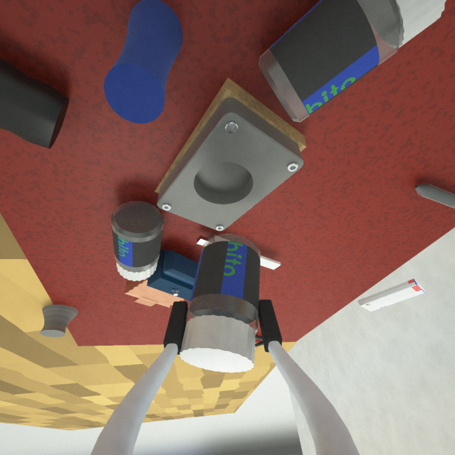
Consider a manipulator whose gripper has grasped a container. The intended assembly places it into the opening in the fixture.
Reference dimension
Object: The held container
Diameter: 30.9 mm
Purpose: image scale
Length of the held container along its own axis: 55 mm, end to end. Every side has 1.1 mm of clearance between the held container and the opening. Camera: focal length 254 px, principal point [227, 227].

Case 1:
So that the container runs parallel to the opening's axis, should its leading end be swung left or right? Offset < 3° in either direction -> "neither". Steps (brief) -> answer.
Leading end at [231, 250]
50 mm back along its center line: [218, 348]
If it were straight, that would be at [235, 353]
The difference has a component of 17.1 px left
At about 2.43 px/mm, that's 17.1 / 2.43 = 7.0 mm
Its rear end leans asin(7.0 / 50) = 8° that way, so its leading end points right
So: left

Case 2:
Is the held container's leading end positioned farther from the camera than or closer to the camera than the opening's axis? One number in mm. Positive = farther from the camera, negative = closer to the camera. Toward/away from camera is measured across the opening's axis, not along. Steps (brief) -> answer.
Leading end at [231, 250], opening at [223, 185]
Gap along the axis ≈ 32.4 mm
Pushed straight in, it lands at [229, 204]
Its miss has a component of 19.4 px farther from the camera
Scale that way ≈ 1.17 px/mm
Offset = 19.4 / 1.17 = 16.6 mm
So: 16.6

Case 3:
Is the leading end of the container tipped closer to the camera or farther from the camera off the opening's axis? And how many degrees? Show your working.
If it were straight, the container would be seen about 60° from end-on
It's seen about 52° from end-on
Its rear end leans 60 - 52 = 8° closer to the camera, so its leading end points farther from the camera
So: 8° farther
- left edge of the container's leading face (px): [206, 248]
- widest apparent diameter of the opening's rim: 59 px
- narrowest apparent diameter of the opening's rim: 43 px
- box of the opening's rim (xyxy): [193, 161, 253, 204]
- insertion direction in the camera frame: [-0.02, -0.82, 0.58]
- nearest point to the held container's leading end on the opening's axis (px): [224, 233]
